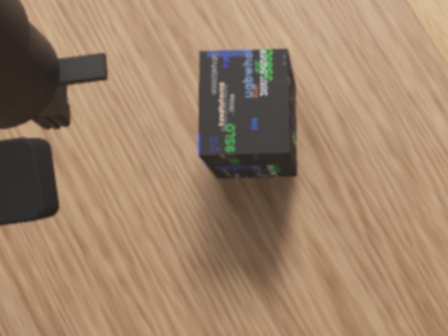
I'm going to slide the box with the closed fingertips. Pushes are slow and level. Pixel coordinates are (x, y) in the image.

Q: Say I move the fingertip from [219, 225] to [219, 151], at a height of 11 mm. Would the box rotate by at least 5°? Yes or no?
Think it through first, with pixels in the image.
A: In the image, it goes mostly up.
The center of mass is at [250, 116]. Projected to the push's height, it's at [255, 127].
The push's line passes left of the center of mass.
Pushing up, left of the center of mass, turns it clockwise.
Answer: Yes
